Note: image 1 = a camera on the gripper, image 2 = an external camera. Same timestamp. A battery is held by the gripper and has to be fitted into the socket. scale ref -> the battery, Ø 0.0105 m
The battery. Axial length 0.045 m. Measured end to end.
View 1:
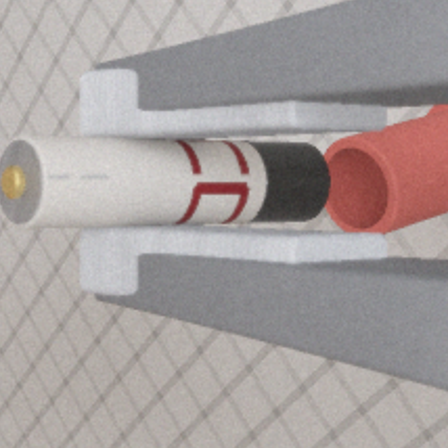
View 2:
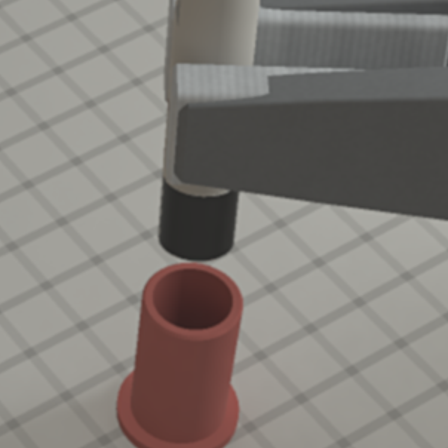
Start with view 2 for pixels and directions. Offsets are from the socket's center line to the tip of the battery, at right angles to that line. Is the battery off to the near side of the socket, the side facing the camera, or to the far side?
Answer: far

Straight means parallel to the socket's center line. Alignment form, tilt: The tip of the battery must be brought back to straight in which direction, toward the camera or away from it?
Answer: The tip must be brought back 11° away from the camera.

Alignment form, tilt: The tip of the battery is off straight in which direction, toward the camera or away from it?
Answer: The tip is off straight by 11° toward the camera.

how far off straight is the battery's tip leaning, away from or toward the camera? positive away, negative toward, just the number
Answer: -11°

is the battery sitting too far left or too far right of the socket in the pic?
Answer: too far left

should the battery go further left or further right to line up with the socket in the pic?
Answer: further right

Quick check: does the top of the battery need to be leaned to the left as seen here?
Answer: No.

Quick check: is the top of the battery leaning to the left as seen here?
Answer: Yes.
